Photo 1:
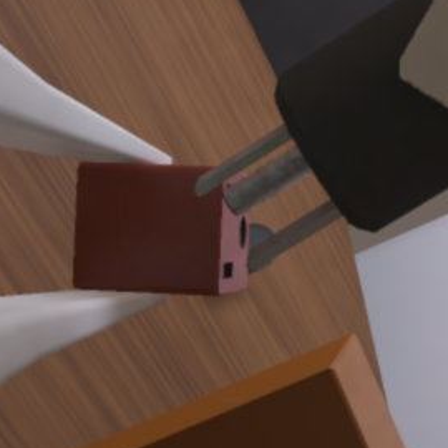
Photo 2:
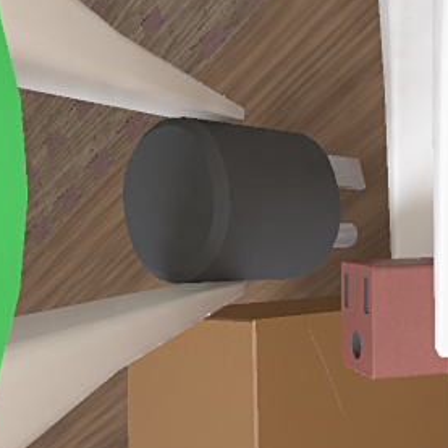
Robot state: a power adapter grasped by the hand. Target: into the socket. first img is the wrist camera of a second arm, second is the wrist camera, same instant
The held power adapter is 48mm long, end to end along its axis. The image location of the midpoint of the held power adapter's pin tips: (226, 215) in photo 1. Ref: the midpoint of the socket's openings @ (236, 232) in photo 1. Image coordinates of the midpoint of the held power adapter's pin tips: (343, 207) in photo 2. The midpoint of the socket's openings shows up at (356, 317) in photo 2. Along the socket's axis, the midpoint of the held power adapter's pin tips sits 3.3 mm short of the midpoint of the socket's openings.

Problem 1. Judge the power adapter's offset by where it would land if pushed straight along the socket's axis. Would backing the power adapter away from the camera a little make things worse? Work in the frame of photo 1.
No
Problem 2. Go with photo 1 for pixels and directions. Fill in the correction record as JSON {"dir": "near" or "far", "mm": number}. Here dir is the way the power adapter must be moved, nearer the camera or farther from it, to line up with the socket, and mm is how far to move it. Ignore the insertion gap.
{"dir": "far", "mm": 23}
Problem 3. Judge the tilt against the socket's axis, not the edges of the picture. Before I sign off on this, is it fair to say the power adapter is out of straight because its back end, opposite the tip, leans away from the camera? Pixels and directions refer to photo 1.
No
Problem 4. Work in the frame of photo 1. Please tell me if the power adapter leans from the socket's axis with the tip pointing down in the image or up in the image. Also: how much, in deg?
33 deg down
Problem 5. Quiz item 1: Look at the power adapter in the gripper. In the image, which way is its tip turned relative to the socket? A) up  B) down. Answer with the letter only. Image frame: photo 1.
B
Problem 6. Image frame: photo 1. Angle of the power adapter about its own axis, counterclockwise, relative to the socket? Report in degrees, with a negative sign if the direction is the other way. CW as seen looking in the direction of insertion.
+19
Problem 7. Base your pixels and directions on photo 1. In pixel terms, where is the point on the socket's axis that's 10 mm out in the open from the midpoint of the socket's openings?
(294, 234)
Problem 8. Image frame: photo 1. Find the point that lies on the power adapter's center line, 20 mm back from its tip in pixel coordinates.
(343, 142)
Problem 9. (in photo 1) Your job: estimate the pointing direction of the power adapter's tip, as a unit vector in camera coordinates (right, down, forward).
[-0.84, 0.52, 0.15]
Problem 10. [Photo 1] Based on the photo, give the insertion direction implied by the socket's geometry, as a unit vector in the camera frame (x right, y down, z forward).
[-0.99, -0.04, 0.14]
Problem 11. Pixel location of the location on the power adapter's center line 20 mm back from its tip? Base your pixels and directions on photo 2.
(278, 204)
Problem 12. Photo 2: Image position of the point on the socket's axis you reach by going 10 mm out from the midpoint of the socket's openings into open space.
(310, 319)
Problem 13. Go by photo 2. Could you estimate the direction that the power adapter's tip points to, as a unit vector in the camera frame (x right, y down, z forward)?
[0.59, 0.07, 0.80]
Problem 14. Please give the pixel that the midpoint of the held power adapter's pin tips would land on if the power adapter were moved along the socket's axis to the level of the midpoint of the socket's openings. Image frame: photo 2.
(358, 207)
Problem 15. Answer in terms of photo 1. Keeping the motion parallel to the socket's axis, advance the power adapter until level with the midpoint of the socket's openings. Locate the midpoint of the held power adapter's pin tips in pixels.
(203, 214)
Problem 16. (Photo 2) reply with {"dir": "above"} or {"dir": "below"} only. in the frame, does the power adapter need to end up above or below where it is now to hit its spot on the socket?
{"dir": "below"}
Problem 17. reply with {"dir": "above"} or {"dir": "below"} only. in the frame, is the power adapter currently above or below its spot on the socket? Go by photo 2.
{"dir": "above"}
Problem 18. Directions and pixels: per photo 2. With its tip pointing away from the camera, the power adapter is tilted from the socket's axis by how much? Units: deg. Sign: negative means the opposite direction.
+33
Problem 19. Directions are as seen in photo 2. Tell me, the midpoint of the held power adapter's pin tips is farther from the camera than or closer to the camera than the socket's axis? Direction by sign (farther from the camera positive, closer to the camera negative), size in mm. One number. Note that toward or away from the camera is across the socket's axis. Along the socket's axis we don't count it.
-4
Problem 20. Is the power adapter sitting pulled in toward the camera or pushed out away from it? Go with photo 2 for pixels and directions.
Pulled in toward the camera, 4 mm.
